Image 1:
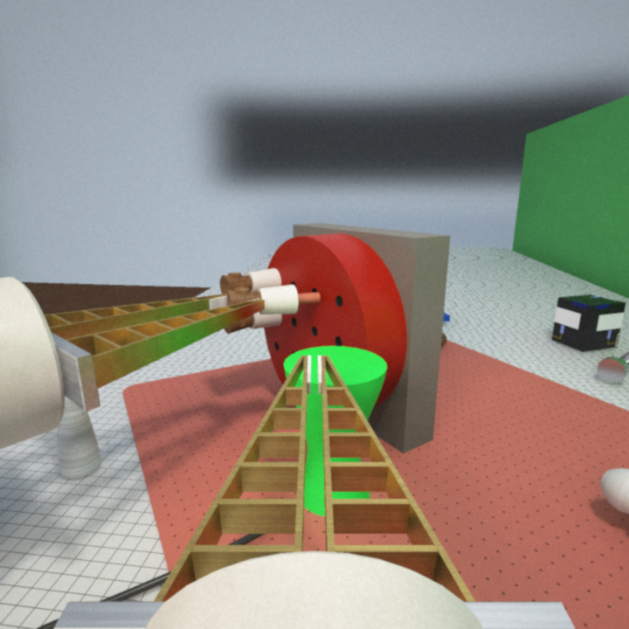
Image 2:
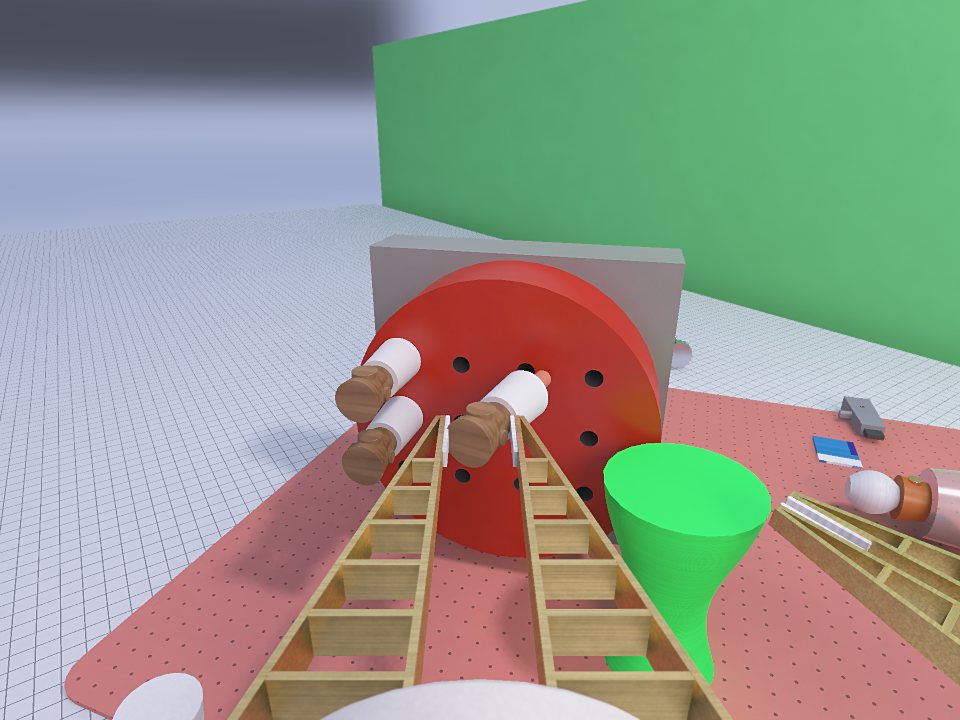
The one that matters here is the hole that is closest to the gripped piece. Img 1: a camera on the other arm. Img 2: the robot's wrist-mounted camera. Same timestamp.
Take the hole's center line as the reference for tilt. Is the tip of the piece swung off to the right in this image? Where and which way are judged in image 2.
Yes.

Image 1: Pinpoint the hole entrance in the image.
[314, 293]

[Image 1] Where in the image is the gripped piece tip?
[318, 297]

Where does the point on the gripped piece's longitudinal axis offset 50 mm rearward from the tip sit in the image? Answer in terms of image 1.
[244, 302]

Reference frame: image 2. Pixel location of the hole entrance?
[525, 371]

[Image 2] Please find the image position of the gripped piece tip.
[543, 378]

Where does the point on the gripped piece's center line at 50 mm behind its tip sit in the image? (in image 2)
[482, 430]

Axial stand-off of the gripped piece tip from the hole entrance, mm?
2 mm

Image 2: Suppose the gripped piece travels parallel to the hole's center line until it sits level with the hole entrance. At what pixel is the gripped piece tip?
[544, 376]

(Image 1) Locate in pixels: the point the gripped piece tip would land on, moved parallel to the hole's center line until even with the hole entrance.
[321, 297]
